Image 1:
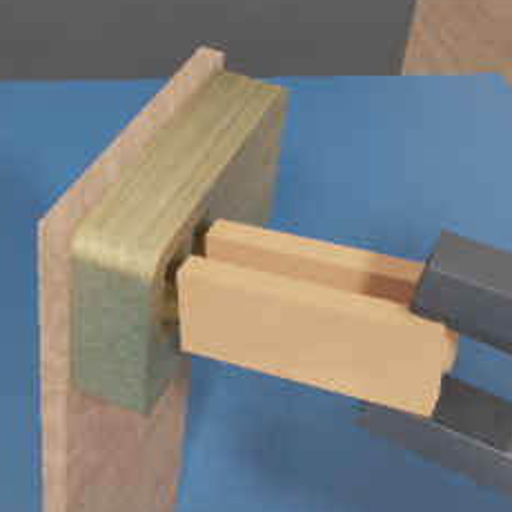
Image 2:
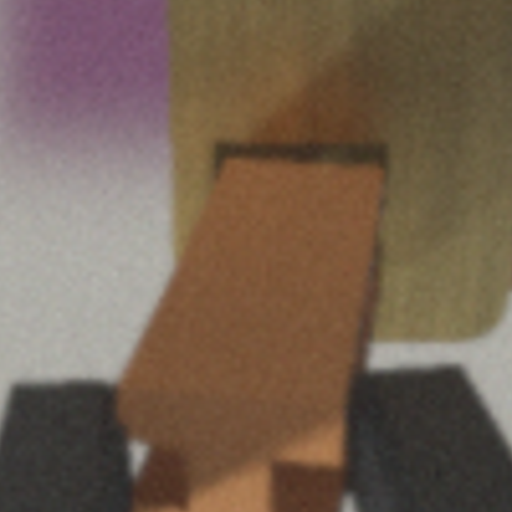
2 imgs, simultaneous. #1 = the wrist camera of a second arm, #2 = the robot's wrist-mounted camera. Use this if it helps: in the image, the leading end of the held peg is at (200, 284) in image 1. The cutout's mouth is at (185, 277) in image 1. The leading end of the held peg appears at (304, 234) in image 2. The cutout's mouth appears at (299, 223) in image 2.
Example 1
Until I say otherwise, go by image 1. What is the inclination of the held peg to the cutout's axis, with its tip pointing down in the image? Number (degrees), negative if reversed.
4.5

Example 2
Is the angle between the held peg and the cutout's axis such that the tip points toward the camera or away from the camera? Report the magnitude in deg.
Away, 6.5°

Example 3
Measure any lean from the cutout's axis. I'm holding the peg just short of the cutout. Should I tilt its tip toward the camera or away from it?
Toward the camera.
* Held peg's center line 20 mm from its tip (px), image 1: (296, 307)
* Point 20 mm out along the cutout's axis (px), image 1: (280, 309)
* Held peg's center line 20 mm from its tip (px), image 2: (279, 318)
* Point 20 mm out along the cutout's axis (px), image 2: (299, 299)
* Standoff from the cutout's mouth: 3.2 mm
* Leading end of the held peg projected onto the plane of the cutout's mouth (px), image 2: (303, 223)
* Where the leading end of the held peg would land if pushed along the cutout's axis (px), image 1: (184, 279)
